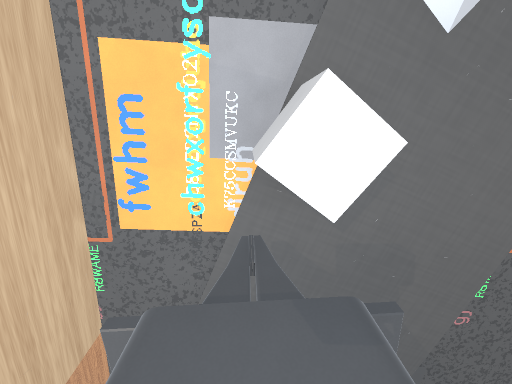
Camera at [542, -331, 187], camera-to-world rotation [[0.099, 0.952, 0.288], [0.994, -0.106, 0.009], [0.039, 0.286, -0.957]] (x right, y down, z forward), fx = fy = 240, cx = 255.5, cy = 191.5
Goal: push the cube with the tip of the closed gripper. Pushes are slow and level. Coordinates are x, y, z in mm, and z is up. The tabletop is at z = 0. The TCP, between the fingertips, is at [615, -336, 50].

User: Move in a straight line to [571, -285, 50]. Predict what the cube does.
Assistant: It slides, and turns counterclockwise by about 20° (seen from above).
